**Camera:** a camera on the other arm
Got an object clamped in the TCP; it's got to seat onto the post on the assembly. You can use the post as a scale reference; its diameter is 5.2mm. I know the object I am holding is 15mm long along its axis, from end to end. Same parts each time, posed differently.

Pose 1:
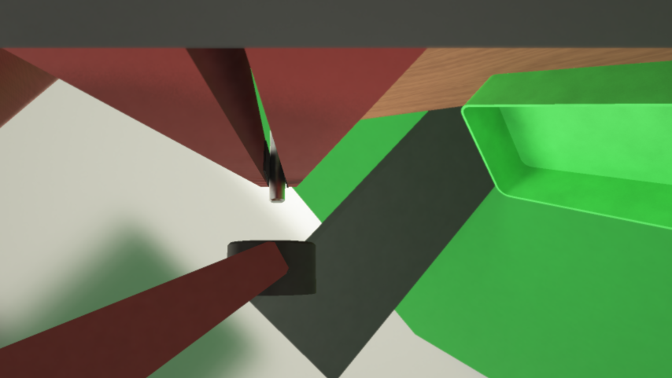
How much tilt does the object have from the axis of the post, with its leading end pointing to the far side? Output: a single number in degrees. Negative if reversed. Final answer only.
-2
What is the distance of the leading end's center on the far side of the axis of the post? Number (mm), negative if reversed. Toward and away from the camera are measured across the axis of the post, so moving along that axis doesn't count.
-0.7
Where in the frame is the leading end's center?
[272, 243]
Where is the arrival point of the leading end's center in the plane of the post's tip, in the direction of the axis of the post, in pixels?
[273, 201]
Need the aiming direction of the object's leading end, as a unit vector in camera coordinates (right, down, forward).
[0.00, -0.98, 0.21]

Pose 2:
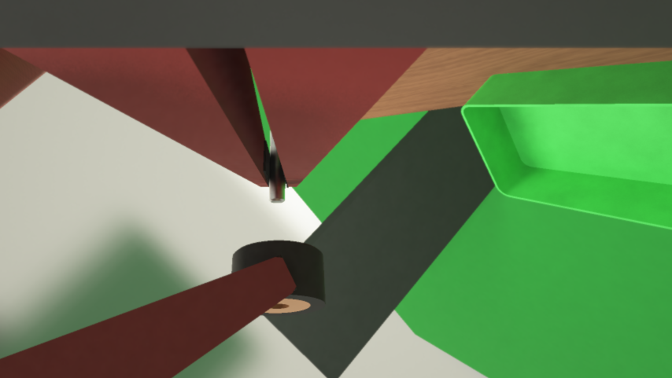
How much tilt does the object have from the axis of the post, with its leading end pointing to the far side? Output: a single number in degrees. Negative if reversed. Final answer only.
15
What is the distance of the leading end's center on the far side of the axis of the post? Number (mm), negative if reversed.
-3.4
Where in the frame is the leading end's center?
[278, 255]
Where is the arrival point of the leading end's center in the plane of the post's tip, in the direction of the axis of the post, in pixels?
[279, 199]
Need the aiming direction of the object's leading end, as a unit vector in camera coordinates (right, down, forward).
[-0.03, -0.88, 0.48]

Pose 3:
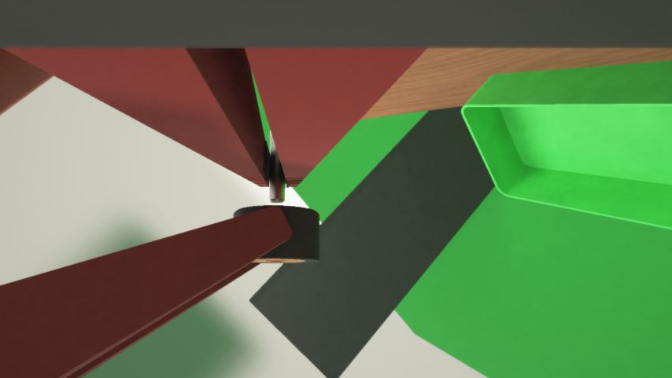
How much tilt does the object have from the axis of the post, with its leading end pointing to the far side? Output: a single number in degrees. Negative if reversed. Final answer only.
0
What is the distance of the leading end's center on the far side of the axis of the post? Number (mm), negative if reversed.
-0.1
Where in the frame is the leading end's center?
[276, 212]
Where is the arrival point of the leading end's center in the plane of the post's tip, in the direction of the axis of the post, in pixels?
[277, 201]
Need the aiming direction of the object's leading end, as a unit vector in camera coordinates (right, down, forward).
[0.00, -0.97, 0.24]

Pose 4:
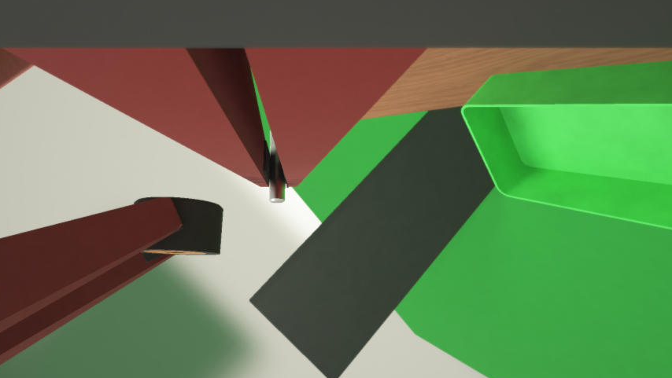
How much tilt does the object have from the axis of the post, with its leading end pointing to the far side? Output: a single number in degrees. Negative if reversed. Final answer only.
-1
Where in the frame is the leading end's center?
[180, 204]
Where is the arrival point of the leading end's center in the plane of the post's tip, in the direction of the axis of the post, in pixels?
[180, 201]
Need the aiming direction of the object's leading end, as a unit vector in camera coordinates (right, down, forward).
[0.02, -0.97, 0.22]

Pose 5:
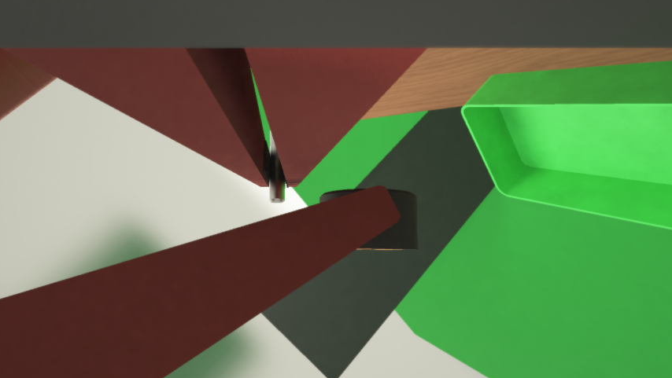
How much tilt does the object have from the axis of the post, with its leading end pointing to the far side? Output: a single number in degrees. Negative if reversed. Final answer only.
-4
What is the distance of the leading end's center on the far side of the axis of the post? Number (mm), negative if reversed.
-14.5
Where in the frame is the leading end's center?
[367, 195]
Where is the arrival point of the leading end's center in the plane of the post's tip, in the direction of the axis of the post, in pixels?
[367, 191]
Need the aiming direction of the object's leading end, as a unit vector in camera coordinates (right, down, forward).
[0.01, -0.99, 0.17]

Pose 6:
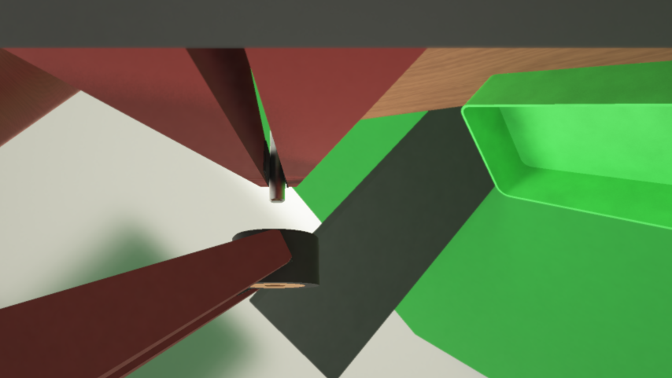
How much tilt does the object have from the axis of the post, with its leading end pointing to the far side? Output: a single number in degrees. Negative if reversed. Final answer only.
4
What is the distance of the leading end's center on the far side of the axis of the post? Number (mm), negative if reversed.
1.6
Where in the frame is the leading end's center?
[275, 236]
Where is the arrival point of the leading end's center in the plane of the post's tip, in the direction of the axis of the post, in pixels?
[276, 202]
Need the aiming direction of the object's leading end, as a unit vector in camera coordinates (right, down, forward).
[-0.01, -0.95, 0.31]

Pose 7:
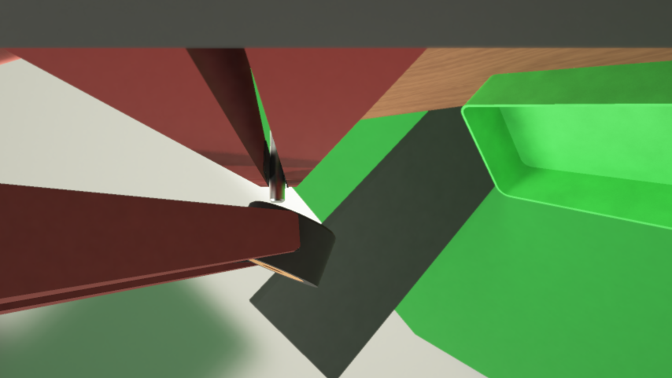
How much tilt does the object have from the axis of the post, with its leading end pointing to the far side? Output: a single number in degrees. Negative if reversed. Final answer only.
1
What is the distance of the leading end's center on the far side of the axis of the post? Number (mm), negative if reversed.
-10.8
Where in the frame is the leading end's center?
[293, 219]
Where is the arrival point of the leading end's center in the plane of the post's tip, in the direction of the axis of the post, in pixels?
[293, 194]
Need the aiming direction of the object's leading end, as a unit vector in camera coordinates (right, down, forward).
[0.37, -0.89, 0.27]
